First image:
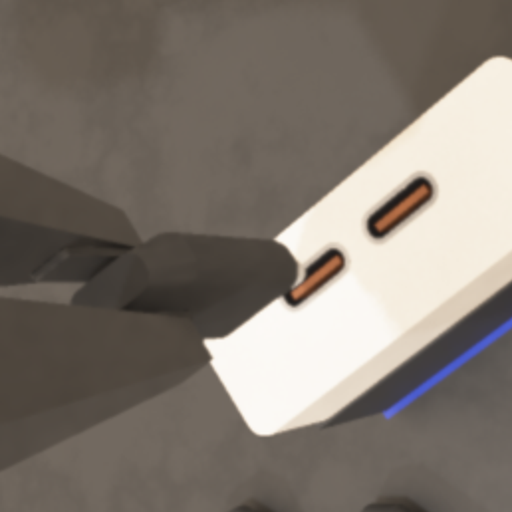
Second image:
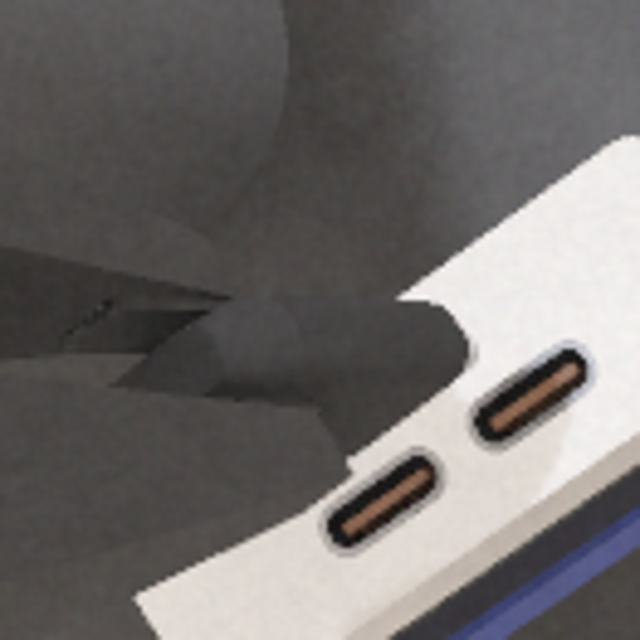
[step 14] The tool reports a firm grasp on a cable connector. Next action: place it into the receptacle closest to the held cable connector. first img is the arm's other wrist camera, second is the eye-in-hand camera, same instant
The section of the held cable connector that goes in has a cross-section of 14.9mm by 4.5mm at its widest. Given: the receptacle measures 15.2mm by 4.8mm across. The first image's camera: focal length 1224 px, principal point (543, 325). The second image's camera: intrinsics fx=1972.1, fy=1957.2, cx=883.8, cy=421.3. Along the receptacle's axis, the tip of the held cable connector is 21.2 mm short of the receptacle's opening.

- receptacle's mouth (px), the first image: (313, 277)
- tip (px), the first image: (268, 289)
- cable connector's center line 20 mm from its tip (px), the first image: (205, 290)
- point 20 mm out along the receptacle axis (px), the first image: (250, 281)
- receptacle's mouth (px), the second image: (531, 396)
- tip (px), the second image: (422, 380)
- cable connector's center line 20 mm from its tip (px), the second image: (318, 383)
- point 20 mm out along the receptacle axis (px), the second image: (466, 394)
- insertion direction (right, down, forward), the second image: [0.16, 0.00, 0.99]
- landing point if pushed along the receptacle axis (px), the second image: (495, 384)
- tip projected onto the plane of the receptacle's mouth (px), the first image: (334, 285)

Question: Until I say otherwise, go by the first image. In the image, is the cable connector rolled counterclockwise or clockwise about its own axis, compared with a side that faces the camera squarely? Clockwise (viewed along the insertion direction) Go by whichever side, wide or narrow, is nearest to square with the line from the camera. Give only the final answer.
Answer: counterclockwise

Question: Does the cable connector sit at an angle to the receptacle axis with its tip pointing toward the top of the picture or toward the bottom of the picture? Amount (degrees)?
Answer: 2 deg down

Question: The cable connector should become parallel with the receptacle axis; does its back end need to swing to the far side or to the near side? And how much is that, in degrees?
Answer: 6 deg to the far side

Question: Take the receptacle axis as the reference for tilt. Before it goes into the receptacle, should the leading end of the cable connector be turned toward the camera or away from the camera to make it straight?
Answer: toward

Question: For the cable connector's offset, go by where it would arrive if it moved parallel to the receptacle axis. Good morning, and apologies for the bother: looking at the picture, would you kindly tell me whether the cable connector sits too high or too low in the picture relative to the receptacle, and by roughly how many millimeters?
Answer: Too low, by 2 mm

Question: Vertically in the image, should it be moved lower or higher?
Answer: Higher

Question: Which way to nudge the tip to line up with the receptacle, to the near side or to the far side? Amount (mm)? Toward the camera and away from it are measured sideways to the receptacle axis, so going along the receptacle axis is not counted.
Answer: 4 mm to the far side

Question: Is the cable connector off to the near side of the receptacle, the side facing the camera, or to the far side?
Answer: near

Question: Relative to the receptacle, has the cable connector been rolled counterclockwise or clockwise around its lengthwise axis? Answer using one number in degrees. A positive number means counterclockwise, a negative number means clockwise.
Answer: 0

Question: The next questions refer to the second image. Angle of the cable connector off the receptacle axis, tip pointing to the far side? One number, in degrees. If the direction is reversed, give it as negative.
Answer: -6

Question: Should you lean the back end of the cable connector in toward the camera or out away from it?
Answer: toward

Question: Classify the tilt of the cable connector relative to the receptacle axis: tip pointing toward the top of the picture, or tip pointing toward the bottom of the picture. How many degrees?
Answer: 2 deg up

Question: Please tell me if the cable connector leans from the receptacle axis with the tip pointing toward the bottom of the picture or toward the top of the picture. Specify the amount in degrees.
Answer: 2 deg up
